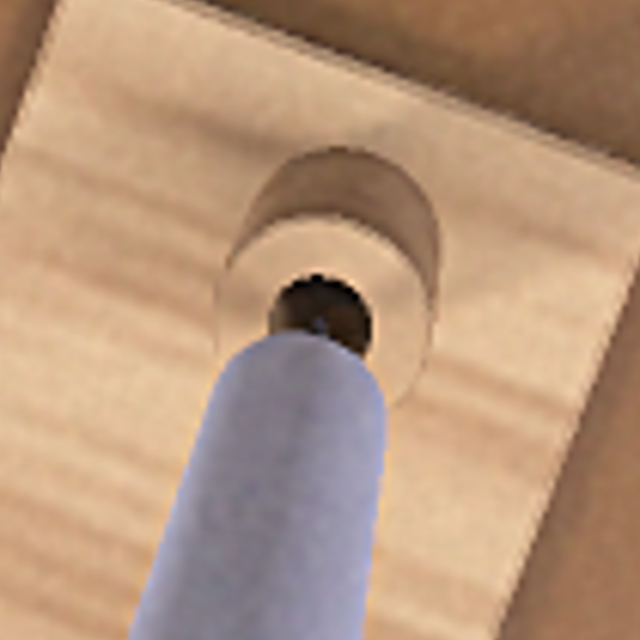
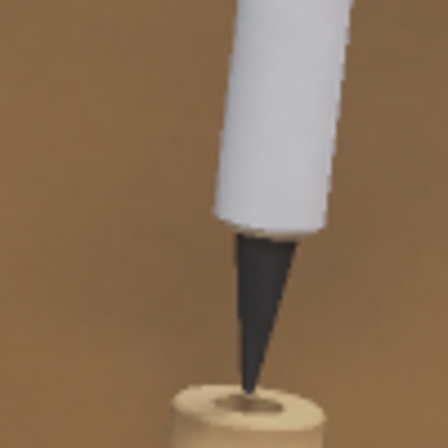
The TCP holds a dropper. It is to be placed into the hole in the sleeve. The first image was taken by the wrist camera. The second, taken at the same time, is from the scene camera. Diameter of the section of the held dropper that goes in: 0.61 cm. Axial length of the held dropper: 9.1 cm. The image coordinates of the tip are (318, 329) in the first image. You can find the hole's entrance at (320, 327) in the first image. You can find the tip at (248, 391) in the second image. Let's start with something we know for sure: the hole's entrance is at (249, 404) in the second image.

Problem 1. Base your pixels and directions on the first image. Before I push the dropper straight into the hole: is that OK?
Yes. It's lined up and straight, so slide it straight in.
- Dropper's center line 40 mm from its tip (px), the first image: (257, 591)
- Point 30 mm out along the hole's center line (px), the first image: (273, 502)
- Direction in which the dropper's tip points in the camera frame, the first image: [0.14, -0.07, 0.99]
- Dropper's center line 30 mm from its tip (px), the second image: (285, 77)
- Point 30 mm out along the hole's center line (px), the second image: (283, 90)
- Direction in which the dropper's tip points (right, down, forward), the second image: [-0.10, 0.97, 0.22]
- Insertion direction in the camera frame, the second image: [-0.09, 0.97, 0.22]
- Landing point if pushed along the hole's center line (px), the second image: (246, 404)
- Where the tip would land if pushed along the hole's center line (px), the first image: (320, 323)
